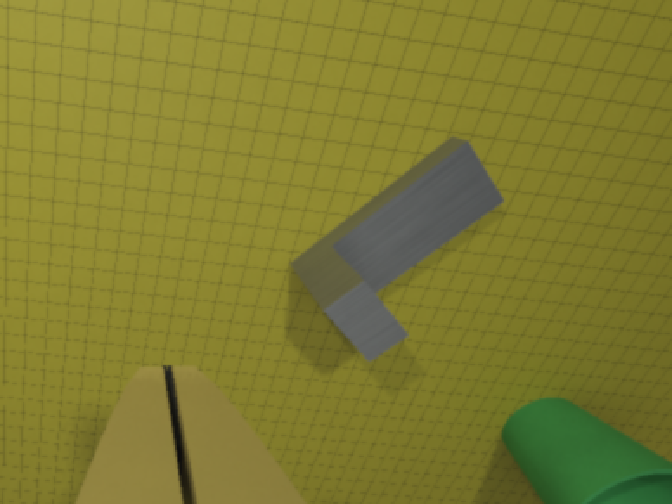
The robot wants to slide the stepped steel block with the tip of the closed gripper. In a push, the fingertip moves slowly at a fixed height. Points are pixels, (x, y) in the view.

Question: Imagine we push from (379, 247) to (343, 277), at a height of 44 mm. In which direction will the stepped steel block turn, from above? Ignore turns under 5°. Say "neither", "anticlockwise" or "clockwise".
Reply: anticlockwise
